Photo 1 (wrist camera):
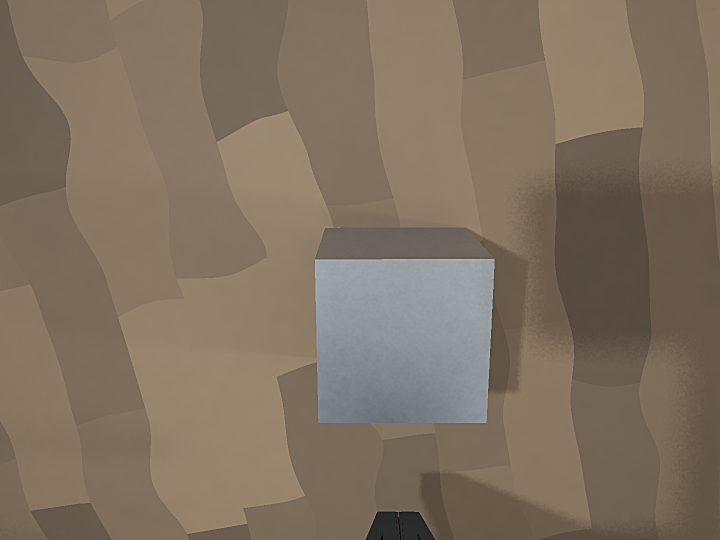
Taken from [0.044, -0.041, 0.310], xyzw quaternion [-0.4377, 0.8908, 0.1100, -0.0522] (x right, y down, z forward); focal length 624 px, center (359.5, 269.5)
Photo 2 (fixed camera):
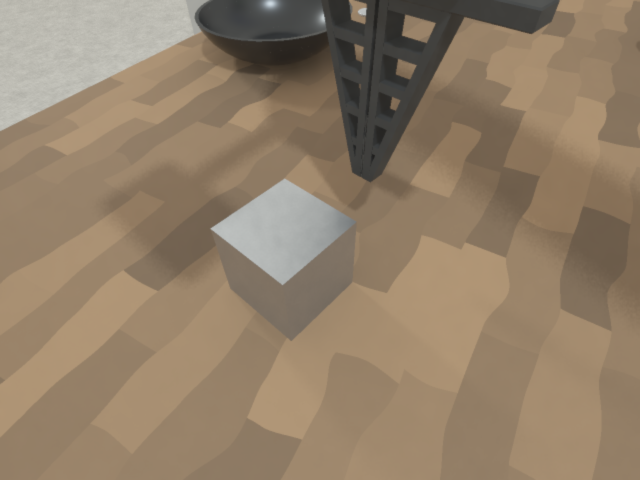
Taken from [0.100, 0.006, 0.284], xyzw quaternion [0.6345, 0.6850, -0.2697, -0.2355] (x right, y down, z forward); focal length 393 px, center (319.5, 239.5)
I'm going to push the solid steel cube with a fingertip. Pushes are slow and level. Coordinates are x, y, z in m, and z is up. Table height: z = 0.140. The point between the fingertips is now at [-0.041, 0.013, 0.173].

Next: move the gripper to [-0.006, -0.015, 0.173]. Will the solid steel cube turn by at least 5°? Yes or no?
No

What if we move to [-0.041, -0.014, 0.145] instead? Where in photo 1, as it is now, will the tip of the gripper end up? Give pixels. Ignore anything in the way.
[467, 414]
